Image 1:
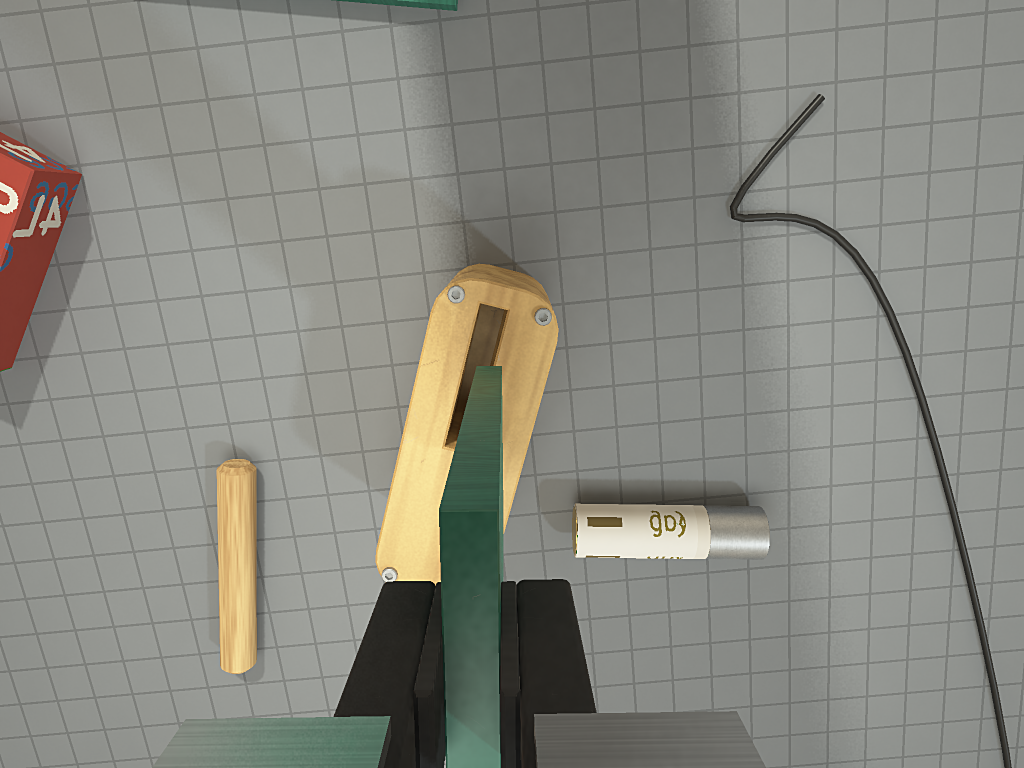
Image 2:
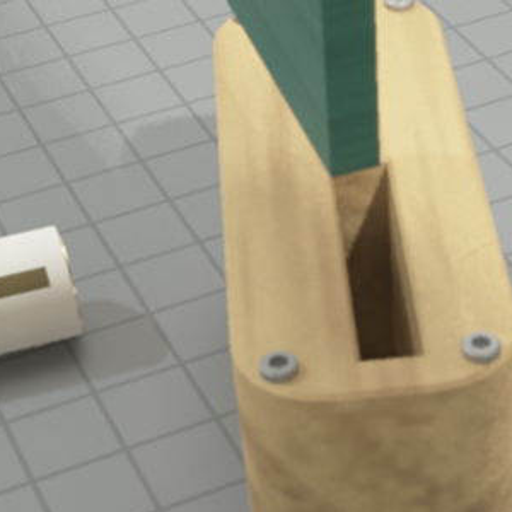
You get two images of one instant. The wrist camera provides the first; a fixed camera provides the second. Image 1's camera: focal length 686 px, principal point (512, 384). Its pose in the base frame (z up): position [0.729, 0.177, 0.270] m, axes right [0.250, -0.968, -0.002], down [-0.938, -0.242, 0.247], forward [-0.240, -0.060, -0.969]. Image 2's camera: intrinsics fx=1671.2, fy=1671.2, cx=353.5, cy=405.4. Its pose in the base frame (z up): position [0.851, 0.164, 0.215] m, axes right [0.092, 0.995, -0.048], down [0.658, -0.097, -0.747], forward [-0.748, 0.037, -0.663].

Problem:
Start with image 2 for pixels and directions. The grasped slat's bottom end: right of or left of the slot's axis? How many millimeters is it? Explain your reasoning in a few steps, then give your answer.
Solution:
Tip at (299, 80), slot at (374, 251)
Gap along the axis ≈ 19.2 mm
Pushed straight in, it lands at (309, 210)
Its miss has a component of 62.0 px left
Scale that way ≈ 7.88 px/mm
Offset = 62.0 / 7.88 = 7.9 mm
Answer: Left, 7.9 mm

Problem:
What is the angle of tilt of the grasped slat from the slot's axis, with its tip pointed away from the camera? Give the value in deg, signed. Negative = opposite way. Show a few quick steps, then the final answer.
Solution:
If it were straight, the grasped slat would be seen about 60° from end-on
It's seen about 55° from end-on
Its rear end leans 60 - 55 = 5° toward the camera, so its tip points away from the camera
Answer: +5

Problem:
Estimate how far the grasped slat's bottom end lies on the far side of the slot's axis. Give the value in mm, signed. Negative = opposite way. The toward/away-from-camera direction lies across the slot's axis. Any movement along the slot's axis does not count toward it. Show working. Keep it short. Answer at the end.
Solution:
Image 2: tip at (299, 80), slot at (374, 251)
Image 1: tip at (490, 445), slot at (475, 380)
Let g be the gap along the axis, d the offset away from image 2's camera, and s the offset to the right in image 2
s ≈ -7.9 mm
In image 2 it looks 21.1 mm out along the axis: 0.81 g + 0.59 d + 0.01 s = 21.1
In image 1 it looks 14.7 mm out along the axis: 0.25 g + 0.97 d - 0.07 s = 14.7
Solving: g = 19.1 mm, d = 9.7 mm
Answer: +9.7

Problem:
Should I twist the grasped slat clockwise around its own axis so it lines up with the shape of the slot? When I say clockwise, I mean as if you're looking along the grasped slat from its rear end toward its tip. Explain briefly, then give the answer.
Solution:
Across its tip, its midline runs from (275, 86) to (322, 74)
Matched to the slot, that would run from (274, 82) to (324, 78)
So it's rolled about 15° counterclockwise
Answer: Yes

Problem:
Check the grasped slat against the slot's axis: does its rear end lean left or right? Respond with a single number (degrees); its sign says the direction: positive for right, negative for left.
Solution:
+1

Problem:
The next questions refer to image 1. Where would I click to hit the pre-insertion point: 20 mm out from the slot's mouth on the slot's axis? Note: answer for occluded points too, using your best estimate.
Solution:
(470, 400)

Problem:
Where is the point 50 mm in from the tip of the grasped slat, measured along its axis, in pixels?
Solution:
(484, 520)

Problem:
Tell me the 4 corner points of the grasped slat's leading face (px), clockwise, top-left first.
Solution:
(476, 365), (501, 365), (503, 521), (479, 521)

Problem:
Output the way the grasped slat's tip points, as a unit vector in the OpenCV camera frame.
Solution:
[-0.01, -0.17, 0.98]

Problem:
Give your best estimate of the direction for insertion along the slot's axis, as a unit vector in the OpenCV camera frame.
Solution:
[0.00, -0.25, 0.97]

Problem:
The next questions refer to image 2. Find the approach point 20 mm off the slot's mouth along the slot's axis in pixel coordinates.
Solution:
(367, 112)

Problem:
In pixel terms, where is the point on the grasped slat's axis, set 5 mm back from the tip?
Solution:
(296, 45)

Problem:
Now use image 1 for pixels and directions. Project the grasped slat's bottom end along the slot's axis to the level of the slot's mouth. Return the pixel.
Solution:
(492, 421)
